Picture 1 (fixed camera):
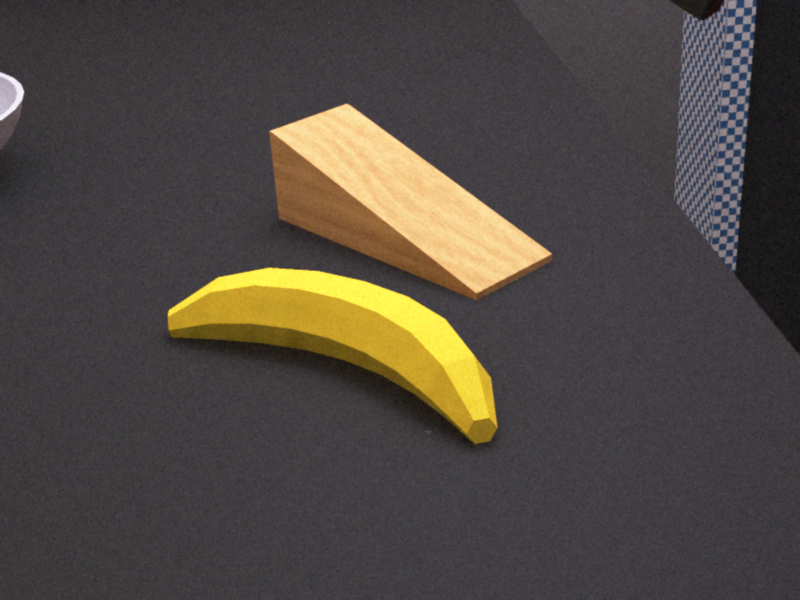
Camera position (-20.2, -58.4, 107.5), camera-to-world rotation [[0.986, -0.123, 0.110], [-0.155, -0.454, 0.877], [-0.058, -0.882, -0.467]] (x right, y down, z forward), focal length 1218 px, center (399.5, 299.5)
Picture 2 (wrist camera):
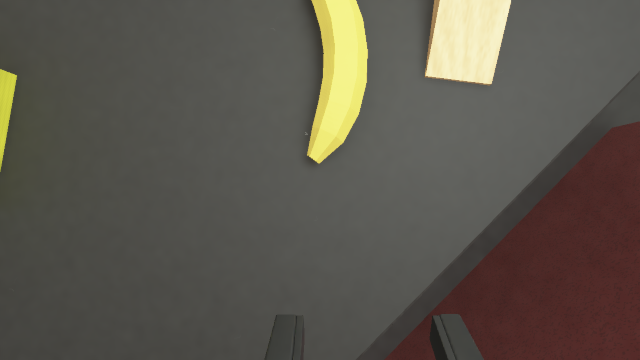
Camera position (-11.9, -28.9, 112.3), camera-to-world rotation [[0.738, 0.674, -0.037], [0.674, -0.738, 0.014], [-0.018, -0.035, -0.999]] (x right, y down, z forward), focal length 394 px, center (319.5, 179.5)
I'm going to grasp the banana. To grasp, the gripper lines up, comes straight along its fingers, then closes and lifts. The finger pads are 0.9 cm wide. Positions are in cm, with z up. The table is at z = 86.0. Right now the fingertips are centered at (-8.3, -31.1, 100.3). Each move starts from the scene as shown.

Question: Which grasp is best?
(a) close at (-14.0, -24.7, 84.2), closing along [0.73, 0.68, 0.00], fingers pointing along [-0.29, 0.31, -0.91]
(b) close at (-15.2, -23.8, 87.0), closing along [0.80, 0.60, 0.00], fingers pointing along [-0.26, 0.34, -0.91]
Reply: (b)
